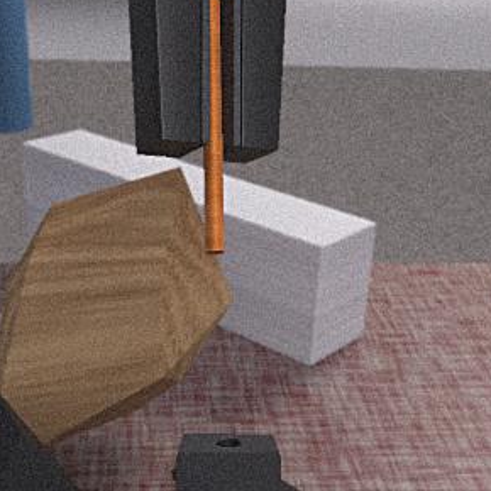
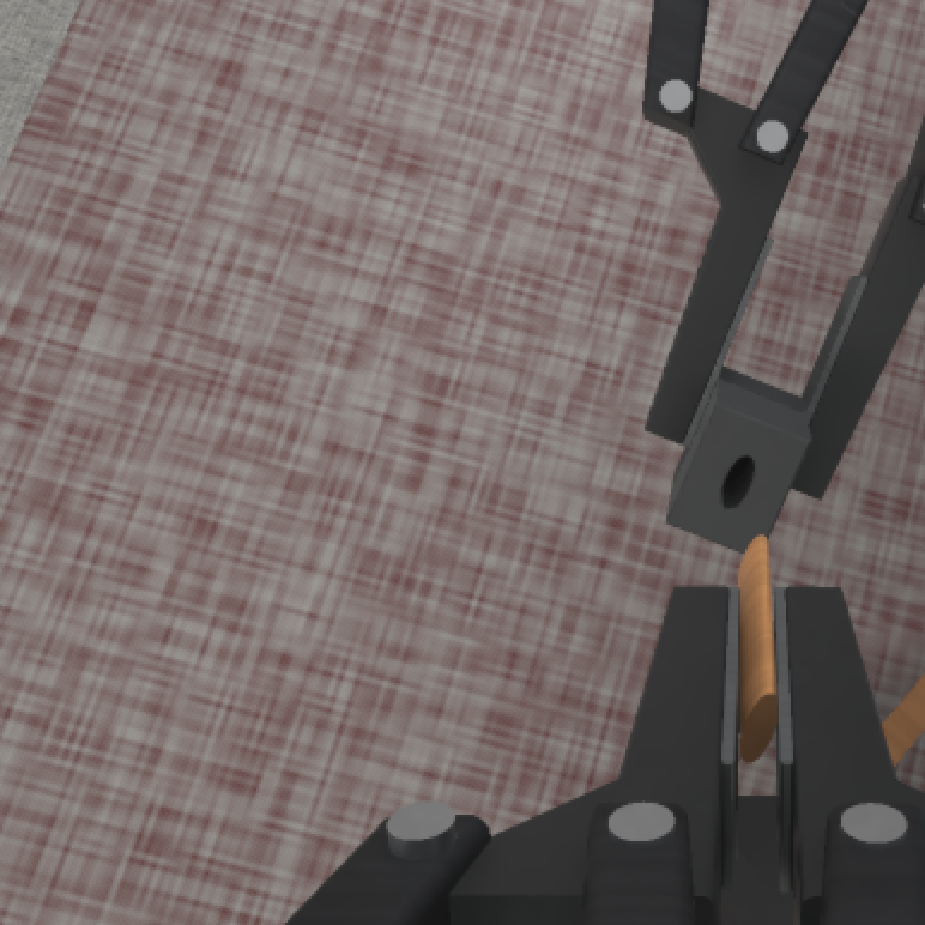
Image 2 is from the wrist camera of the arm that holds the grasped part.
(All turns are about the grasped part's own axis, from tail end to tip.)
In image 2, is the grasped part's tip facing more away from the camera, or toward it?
away
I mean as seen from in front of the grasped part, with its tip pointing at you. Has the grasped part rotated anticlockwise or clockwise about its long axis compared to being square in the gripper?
anticlockwise
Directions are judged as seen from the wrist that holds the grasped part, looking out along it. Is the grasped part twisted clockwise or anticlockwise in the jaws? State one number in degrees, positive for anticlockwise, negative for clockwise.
-19
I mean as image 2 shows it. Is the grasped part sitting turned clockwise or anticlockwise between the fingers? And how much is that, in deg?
19° clockwise
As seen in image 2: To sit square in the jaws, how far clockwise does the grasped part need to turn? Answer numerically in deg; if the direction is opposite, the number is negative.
-19
